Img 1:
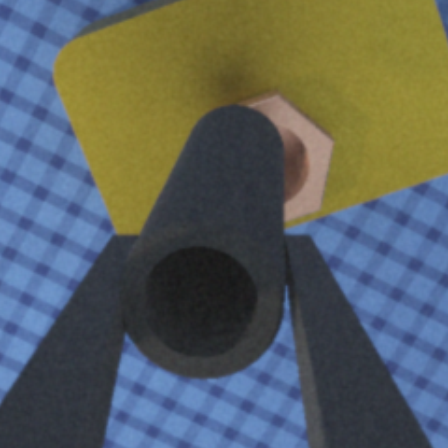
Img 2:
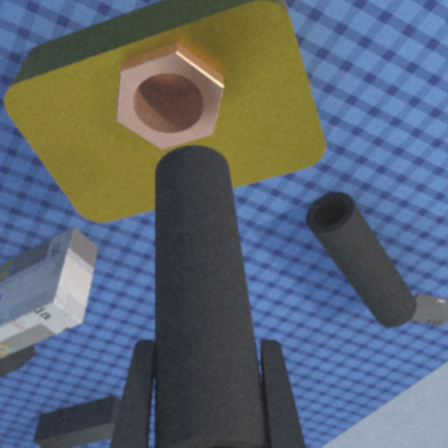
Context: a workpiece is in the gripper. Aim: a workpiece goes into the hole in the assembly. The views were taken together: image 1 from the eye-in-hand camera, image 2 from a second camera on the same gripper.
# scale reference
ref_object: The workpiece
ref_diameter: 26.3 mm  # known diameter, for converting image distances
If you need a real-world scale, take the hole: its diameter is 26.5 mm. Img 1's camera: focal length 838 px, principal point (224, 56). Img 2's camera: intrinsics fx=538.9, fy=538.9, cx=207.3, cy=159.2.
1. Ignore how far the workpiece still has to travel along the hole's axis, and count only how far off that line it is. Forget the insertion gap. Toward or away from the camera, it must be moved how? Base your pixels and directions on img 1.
Away from the camera
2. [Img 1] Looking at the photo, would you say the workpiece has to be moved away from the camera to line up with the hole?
Yes
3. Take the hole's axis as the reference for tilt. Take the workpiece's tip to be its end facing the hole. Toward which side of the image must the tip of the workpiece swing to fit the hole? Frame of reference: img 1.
Left
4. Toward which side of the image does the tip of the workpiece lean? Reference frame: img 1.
Right
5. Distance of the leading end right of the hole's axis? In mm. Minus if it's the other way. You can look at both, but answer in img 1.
-8.0
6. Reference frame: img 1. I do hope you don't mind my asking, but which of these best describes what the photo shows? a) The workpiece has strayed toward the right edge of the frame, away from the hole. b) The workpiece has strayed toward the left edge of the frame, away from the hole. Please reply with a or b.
b
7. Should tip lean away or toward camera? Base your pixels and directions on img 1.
toward
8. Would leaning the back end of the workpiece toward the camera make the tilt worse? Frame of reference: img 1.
Yes
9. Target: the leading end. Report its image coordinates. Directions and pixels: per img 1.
(235, 153)
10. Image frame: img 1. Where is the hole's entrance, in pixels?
(265, 165)
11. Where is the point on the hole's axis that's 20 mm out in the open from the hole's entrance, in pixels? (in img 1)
(268, 189)
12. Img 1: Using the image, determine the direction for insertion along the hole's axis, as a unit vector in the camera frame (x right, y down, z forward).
[0.00, -0.19, 0.98]
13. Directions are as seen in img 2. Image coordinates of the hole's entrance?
(168, 104)
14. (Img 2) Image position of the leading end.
(192, 173)
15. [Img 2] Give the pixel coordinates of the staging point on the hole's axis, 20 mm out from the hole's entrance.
(165, 135)
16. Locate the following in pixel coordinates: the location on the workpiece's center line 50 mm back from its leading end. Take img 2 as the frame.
(201, 295)
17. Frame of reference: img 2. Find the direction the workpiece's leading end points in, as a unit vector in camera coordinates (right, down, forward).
[-0.07, -0.67, 0.74]
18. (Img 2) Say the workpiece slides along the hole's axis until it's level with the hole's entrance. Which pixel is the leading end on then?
(194, 131)
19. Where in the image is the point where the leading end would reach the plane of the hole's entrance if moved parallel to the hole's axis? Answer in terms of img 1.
(234, 126)
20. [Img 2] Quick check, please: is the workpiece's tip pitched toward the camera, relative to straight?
Yes
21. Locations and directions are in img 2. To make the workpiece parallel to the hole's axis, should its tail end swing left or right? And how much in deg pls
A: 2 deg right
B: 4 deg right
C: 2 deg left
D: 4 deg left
D
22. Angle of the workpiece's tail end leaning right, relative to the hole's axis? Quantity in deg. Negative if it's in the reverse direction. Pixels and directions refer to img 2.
4
